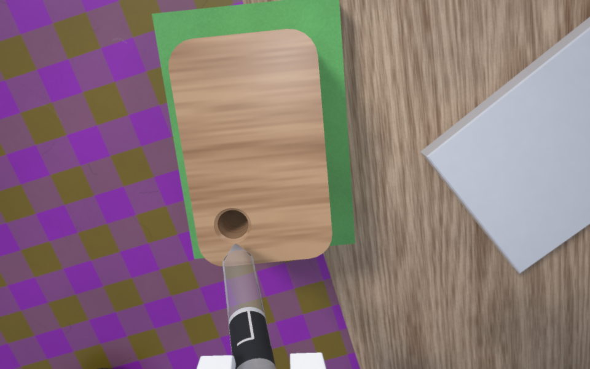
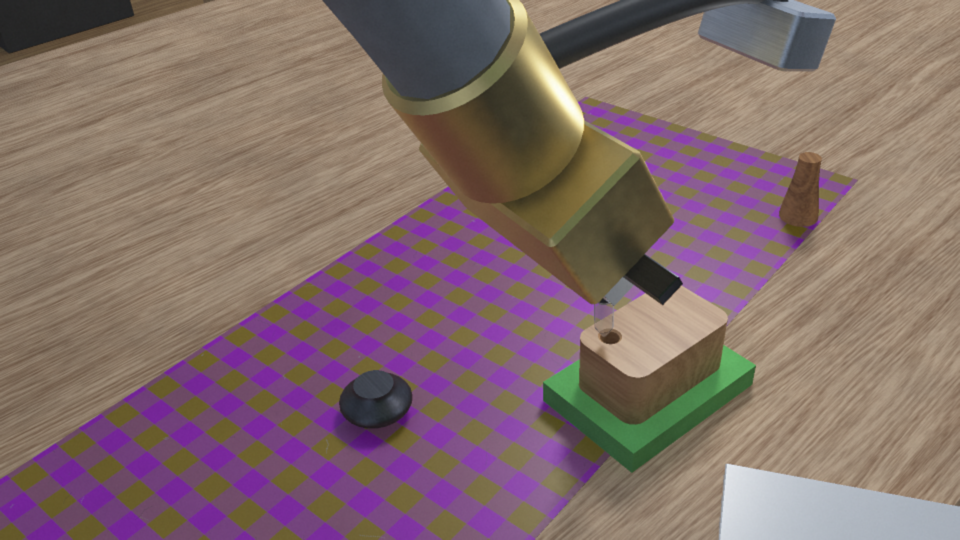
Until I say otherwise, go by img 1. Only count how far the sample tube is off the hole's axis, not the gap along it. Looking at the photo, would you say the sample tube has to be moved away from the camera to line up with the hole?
No

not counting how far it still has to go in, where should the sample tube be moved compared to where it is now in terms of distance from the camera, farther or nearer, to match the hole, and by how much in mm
nearer, 4.6 mm

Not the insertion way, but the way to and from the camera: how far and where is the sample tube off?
4.6 mm too far from the camera

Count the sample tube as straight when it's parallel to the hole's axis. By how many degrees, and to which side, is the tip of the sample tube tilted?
14° to the left

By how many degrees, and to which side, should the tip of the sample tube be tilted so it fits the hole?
14° to the right

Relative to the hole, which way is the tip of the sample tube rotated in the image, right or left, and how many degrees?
Left, 14 degrees

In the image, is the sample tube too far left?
No

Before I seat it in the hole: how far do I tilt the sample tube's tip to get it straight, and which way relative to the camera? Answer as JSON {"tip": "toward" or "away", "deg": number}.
{"tip": "away", "deg": 8}

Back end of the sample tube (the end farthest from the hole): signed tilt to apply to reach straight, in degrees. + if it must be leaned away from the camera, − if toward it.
-8°
